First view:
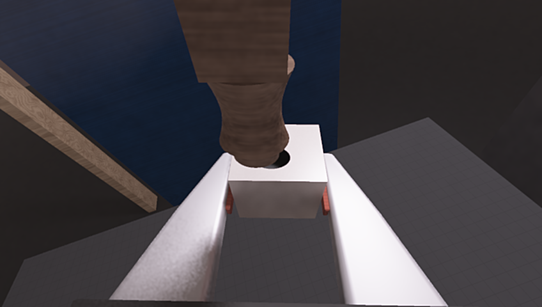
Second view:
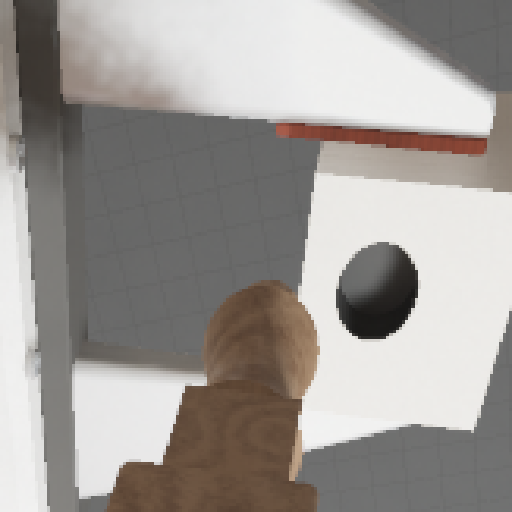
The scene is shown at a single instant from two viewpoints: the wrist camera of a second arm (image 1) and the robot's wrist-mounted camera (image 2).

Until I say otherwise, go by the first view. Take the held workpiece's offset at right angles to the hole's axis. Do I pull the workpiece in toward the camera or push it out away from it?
Push it out away from the camera, 14.0 mm.
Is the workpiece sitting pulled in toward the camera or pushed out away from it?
Pulled in toward the camera, 14.0 mm.
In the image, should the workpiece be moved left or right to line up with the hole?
Right
